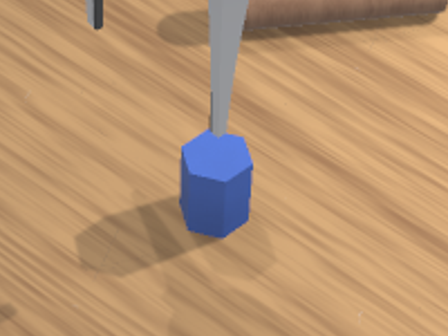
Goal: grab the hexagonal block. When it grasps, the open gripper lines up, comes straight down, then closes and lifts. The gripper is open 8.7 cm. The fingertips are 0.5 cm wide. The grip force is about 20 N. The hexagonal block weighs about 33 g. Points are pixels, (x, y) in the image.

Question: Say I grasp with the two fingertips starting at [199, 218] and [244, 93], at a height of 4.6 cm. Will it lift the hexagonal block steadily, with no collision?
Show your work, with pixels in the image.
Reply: Way in: clear.
Between the pads: nothing. They close 0.4 cm short of it.
Answer: No.
